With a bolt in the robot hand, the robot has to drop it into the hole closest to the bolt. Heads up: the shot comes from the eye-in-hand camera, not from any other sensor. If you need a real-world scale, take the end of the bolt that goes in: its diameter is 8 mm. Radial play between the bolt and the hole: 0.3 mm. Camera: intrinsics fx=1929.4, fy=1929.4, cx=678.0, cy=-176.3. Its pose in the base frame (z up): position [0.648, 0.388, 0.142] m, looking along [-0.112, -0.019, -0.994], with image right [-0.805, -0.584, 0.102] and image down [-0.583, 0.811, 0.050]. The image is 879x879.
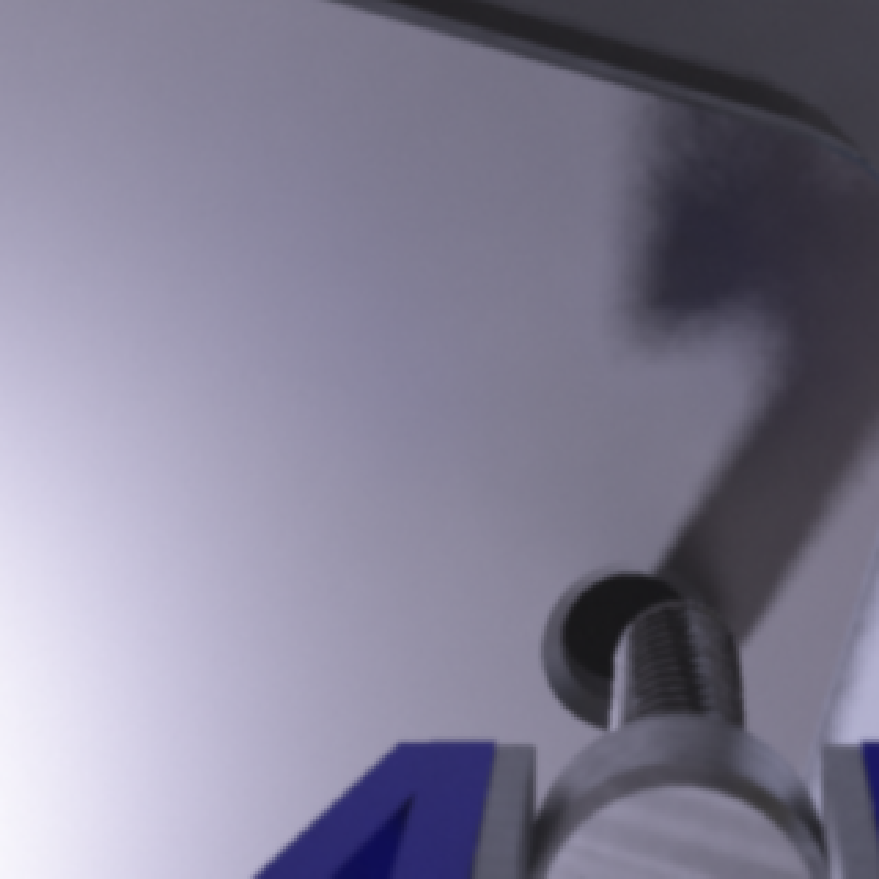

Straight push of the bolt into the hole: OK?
No. Swing the bolt's back end 5 degrees right and 4 degrees away from the camera, pivoting on its tip. Move the bolt 2.9 mm left. Then push it straight in.

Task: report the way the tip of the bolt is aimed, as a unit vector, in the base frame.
[-0.11, -0.02, -0.99]

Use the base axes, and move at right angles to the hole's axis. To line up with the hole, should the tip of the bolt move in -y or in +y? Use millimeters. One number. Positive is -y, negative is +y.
-1.9

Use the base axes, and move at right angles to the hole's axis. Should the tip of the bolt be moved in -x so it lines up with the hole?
No

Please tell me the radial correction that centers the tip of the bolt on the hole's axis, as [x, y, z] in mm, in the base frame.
[2.3, 1.9, 0.0]
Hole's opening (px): (629, 646)
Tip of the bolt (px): (678, 658)
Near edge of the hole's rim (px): (617, 582)
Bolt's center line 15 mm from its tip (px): (678, 775)
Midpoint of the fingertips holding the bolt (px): (678, 778)
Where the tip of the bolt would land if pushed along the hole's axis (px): (674, 641)
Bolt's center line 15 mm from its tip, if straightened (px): (705, 788)
